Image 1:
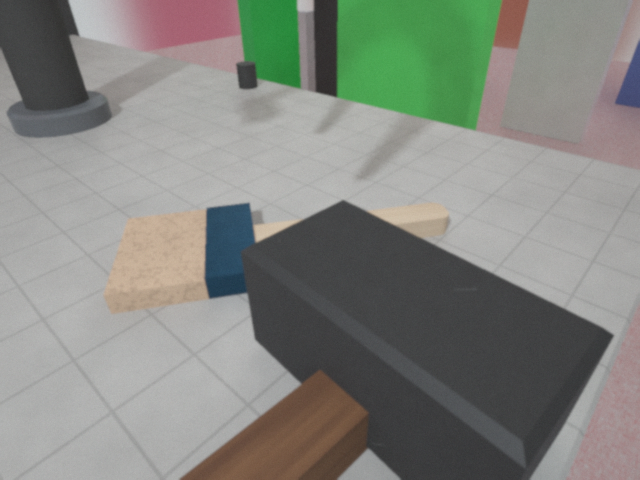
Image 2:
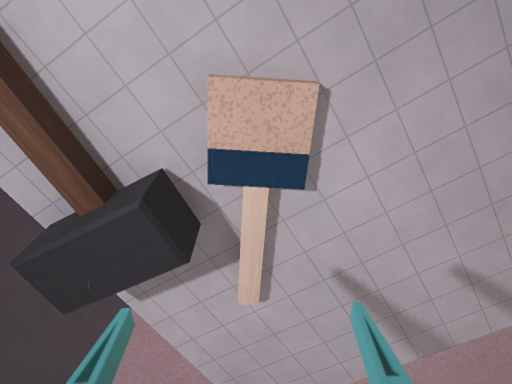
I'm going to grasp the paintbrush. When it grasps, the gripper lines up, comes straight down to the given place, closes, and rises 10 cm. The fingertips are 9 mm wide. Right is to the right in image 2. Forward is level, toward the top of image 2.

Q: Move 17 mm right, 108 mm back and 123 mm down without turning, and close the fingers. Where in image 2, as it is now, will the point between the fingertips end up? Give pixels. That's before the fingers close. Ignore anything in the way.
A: [269, 291]

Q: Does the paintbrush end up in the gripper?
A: Yes.
